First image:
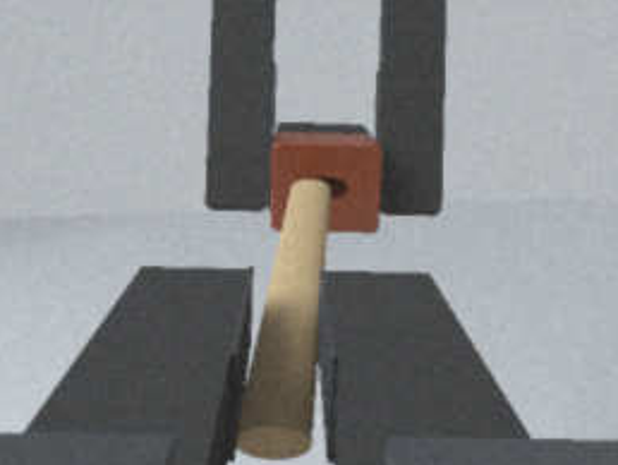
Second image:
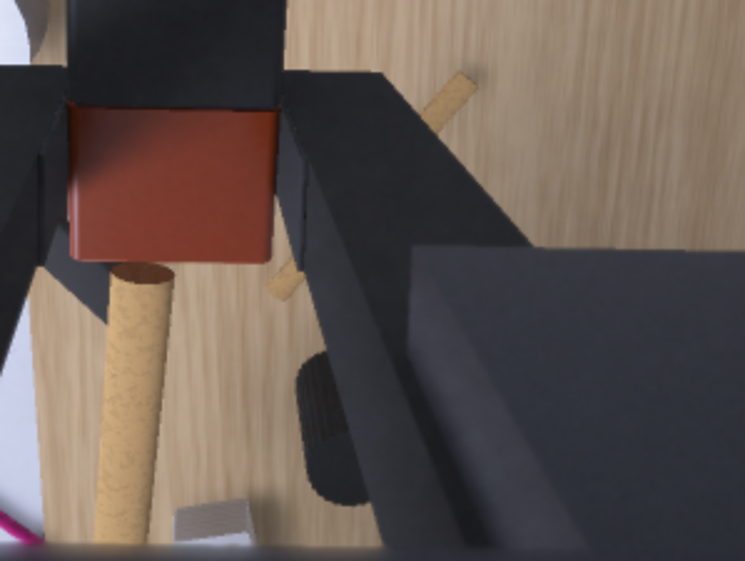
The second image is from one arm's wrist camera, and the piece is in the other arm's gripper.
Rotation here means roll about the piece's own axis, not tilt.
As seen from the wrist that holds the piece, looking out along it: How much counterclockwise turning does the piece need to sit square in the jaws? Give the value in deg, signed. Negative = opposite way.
0

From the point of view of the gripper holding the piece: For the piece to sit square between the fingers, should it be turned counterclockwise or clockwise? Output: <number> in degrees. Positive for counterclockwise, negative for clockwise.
0

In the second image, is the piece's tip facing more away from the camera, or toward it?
toward

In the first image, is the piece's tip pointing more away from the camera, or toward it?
away
